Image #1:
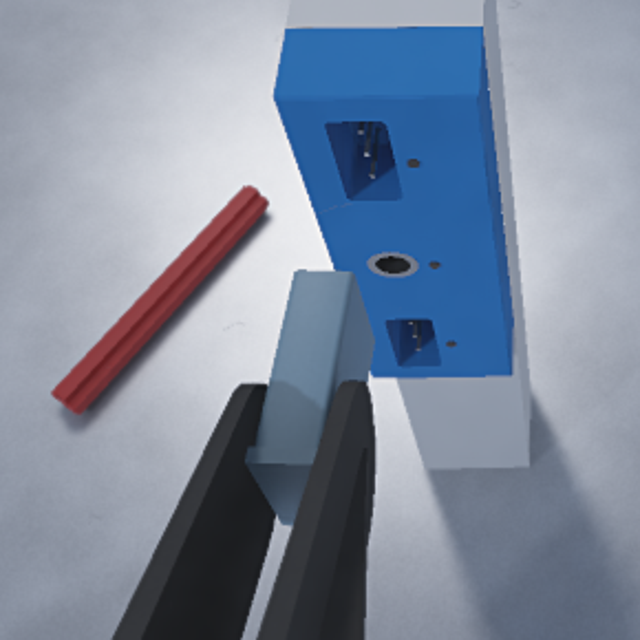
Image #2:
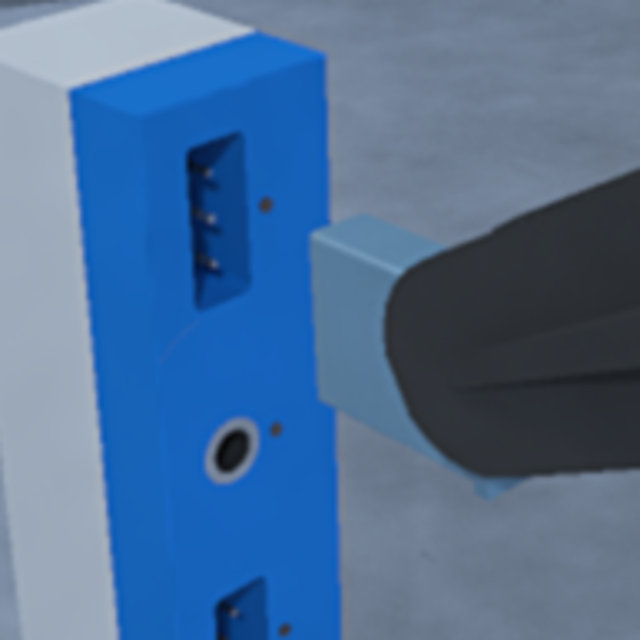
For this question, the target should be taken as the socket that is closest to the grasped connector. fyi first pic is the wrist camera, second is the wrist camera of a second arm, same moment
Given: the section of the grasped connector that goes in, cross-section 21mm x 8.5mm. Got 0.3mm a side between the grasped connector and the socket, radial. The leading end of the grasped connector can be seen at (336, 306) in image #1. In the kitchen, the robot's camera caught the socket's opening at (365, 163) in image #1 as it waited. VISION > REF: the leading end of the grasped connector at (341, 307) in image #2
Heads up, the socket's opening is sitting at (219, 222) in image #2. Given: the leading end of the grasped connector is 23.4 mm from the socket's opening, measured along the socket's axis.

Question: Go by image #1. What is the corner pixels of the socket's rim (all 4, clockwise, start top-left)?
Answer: (323, 122), (385, 121), (404, 200), (347, 201)

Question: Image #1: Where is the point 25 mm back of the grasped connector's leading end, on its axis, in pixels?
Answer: (303, 476)

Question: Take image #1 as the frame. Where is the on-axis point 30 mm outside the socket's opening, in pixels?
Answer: (344, 340)

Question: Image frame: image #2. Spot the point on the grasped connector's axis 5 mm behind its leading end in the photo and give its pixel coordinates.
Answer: (370, 320)

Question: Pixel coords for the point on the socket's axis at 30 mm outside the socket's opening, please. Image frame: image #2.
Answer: (396, 299)

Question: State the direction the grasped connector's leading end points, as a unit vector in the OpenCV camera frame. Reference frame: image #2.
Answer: [-0.68, -0.28, 0.67]

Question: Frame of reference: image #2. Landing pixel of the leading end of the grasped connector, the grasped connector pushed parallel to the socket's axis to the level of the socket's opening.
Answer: (206, 246)

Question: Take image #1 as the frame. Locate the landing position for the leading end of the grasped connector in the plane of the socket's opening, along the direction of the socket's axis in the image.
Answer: (353, 171)

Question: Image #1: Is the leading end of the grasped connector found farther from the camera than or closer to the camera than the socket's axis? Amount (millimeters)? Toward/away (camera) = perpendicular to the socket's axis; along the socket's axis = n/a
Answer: farther, 3 mm

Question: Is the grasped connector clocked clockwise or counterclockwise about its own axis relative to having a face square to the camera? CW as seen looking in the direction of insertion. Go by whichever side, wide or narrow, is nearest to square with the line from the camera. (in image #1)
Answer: counterclockwise

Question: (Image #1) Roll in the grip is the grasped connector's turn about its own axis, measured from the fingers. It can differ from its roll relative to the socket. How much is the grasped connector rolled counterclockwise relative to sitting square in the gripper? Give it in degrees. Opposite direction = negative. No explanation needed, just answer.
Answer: 0

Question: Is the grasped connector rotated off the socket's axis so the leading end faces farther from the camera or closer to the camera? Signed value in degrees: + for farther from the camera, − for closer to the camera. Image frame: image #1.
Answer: 1

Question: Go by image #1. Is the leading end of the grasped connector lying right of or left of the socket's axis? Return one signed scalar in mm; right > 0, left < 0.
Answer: -2
